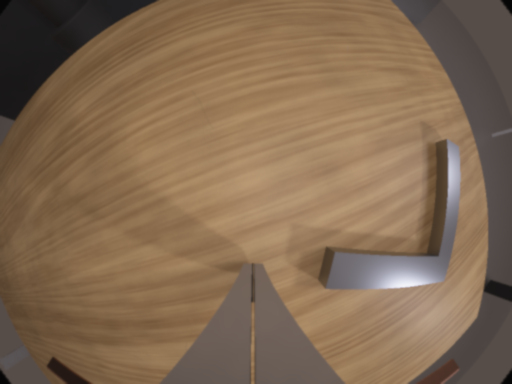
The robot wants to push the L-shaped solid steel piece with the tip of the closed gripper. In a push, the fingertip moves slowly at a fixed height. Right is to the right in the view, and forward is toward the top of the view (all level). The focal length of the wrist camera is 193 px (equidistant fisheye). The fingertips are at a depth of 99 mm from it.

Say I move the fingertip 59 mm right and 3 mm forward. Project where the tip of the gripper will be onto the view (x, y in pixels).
(352, 259)

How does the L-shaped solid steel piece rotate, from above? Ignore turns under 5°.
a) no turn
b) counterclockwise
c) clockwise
a
